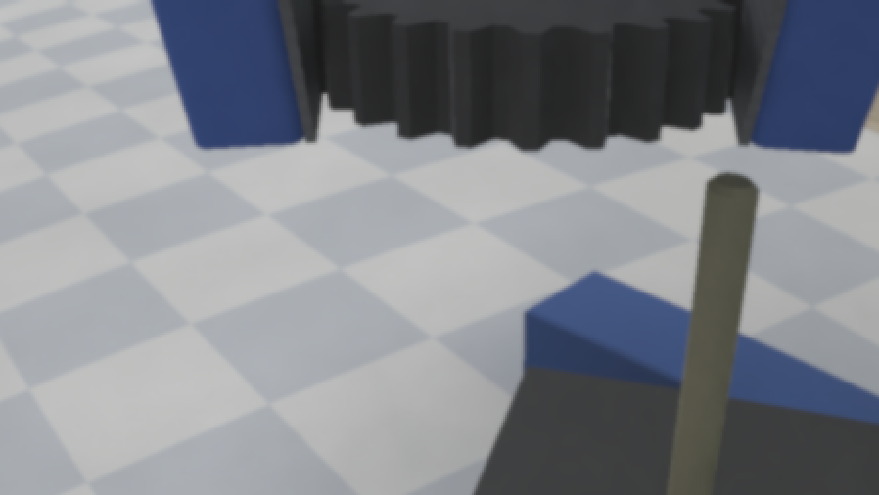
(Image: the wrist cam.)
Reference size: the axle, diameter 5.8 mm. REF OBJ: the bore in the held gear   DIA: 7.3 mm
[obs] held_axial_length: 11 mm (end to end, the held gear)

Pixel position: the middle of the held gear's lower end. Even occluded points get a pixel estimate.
(526, 75)
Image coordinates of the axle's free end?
(733, 180)
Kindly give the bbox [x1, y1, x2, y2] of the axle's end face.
[714, 172, 752, 188]
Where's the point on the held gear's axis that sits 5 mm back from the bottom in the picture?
(527, 32)
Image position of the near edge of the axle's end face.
(734, 188)
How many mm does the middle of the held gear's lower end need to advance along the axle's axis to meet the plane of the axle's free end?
8 mm
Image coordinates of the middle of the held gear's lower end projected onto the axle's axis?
(741, 109)
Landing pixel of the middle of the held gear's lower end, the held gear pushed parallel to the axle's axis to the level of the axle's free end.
(525, 143)
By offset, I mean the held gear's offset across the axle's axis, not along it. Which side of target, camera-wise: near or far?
Far.
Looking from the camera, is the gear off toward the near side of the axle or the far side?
Far side
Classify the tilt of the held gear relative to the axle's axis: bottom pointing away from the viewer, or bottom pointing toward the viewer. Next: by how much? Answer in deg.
0.0 degrees
